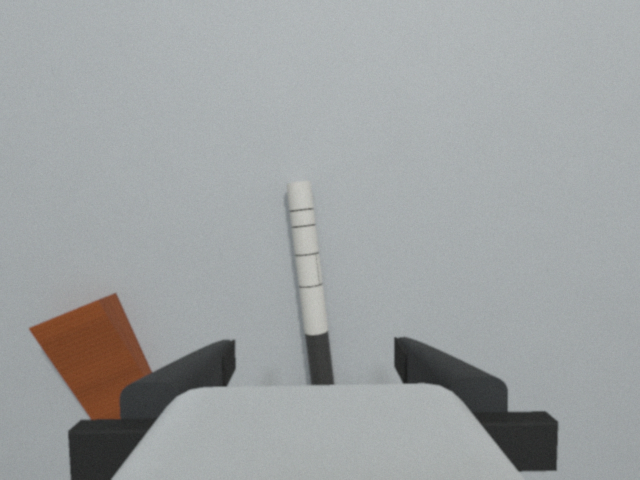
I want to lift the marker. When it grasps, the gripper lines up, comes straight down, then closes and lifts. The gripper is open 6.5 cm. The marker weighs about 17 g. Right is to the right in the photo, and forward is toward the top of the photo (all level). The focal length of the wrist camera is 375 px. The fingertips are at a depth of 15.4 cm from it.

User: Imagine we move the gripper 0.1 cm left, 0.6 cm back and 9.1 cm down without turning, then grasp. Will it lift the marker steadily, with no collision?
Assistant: No.
